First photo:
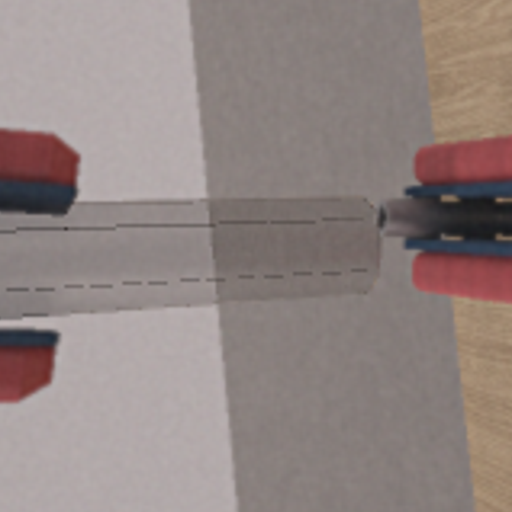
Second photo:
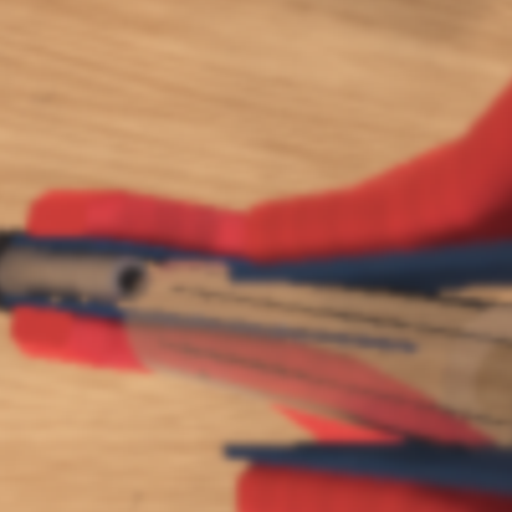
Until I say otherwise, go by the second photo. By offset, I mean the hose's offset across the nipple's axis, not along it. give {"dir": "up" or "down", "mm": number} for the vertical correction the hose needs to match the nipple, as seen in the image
{"dir": "up", "mm": 2.4}
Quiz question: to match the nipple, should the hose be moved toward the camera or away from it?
Toward it
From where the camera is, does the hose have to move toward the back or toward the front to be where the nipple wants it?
front
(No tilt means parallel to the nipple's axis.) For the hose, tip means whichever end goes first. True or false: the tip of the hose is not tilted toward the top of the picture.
False
